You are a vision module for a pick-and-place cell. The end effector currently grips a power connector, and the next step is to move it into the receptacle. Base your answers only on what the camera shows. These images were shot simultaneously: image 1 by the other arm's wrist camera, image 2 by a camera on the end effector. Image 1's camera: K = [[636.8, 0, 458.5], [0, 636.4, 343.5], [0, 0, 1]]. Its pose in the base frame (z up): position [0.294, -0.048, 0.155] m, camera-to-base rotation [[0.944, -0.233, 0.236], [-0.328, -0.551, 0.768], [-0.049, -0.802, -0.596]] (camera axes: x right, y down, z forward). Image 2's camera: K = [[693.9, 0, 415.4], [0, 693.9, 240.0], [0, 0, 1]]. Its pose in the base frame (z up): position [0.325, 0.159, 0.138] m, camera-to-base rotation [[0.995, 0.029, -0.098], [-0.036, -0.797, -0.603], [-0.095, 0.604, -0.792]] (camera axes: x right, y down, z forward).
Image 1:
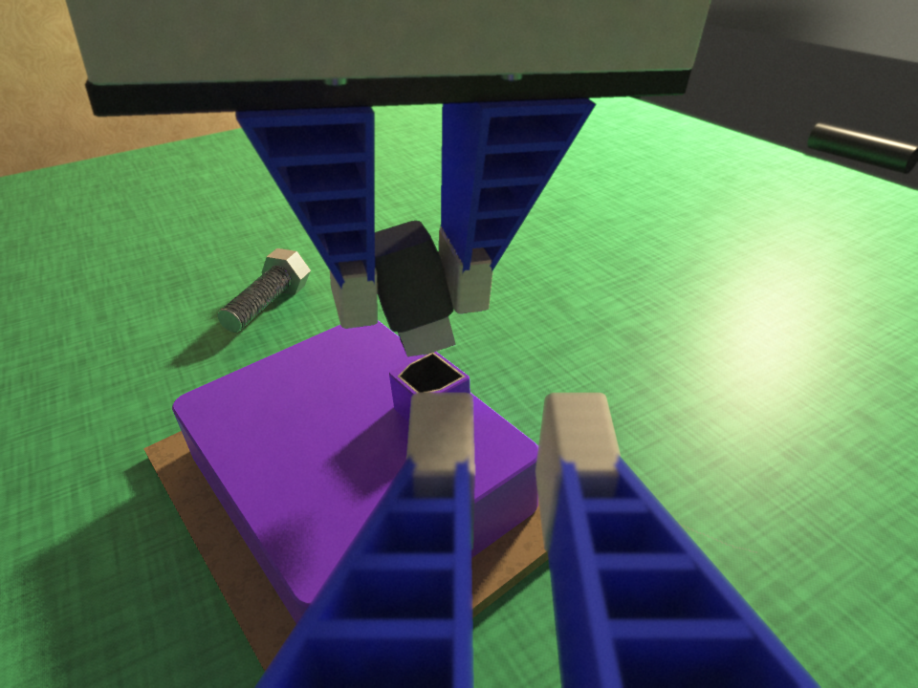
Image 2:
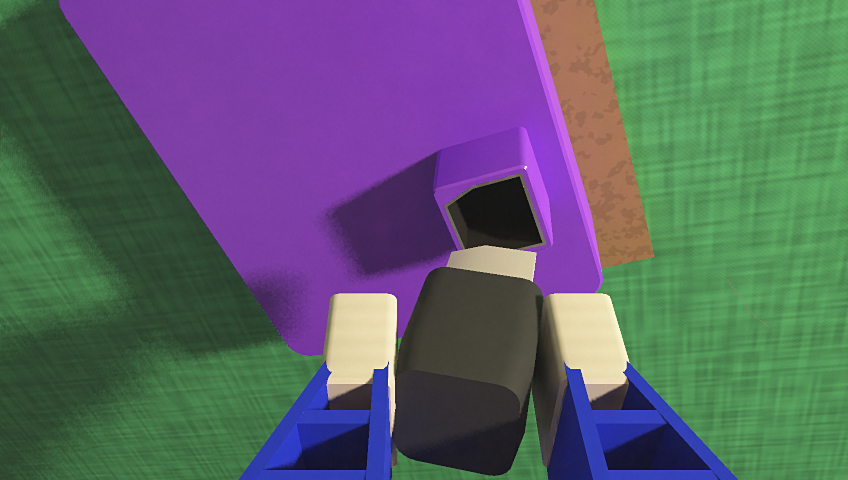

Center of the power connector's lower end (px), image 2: [490, 282]
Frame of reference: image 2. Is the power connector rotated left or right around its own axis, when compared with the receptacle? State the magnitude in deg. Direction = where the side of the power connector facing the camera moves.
21° right
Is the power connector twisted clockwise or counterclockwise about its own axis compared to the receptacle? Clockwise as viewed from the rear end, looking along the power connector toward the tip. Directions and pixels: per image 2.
Clockwise
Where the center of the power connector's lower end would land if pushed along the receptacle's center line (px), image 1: [430, 379]
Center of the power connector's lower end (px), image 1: [426, 340]
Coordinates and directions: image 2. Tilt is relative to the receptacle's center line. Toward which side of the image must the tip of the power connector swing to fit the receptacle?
Left
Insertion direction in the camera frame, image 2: [0.10, -0.60, 0.79]
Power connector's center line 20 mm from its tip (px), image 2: [469, 366]
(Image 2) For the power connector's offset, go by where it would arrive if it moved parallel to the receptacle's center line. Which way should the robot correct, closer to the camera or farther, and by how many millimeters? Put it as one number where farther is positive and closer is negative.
-2.4 mm
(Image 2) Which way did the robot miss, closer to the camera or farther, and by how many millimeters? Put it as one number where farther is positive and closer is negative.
+2.4 mm
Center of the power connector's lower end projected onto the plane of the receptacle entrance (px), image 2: [491, 231]
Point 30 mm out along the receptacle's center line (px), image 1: [419, 284]
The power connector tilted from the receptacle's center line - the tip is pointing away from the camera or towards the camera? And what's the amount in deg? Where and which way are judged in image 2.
6° away
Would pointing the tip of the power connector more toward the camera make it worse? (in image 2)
No
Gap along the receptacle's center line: 13.8 mm
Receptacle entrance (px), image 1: [428, 374]
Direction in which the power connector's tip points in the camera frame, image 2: [0.23, -0.51, 0.83]
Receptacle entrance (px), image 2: [493, 220]
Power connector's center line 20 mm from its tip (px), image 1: [407, 275]
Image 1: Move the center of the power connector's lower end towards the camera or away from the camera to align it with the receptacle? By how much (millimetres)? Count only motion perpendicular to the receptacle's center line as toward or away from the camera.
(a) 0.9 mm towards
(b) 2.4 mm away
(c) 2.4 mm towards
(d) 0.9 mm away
b
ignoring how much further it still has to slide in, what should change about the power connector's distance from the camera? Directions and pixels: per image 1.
make it farther
